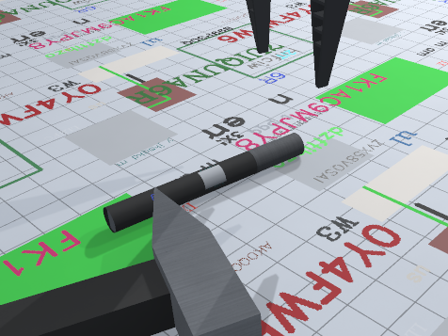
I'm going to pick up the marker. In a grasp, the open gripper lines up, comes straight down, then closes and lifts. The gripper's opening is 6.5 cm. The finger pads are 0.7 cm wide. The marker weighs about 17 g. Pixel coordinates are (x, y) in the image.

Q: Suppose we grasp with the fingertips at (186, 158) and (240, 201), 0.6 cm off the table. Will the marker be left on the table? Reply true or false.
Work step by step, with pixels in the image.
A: Way in: clear.
The fingers overlap it by 1.0 cm from their tips.
Width at the pads: 1.5 cm
Once gripped, the pads press on it head-on.
Weight: about 17 g
Center of mass: (212, 178), 0.1 cm horizontally from the middle of where it's gripped
The pads can hold that.
Answer: false
